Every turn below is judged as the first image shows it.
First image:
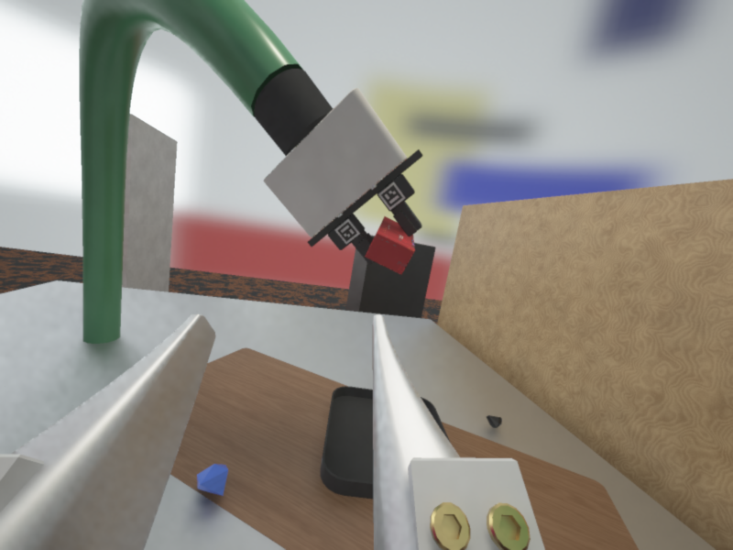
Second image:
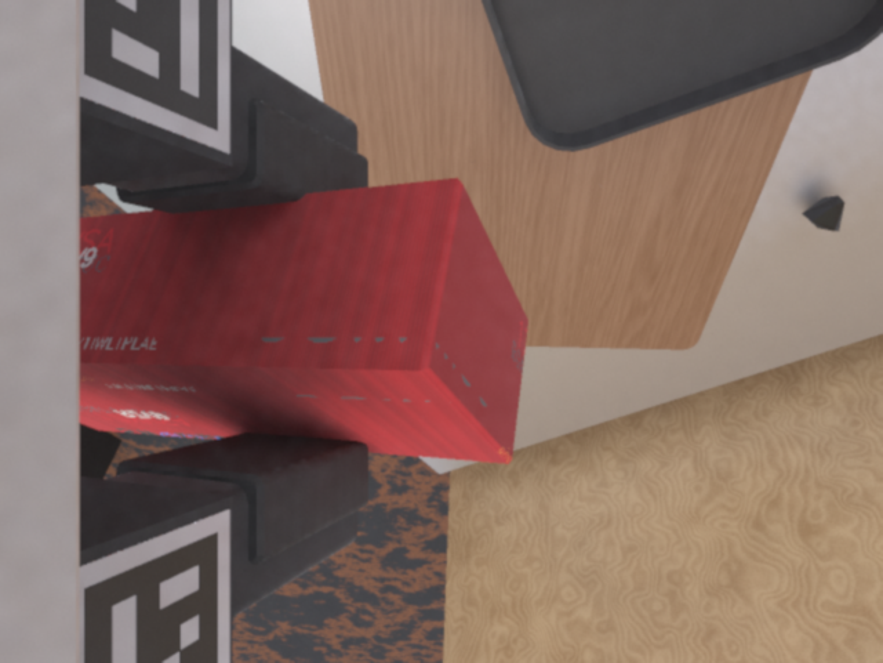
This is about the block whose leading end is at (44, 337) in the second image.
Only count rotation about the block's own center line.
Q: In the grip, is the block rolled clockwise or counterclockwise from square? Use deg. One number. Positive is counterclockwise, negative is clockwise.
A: 26
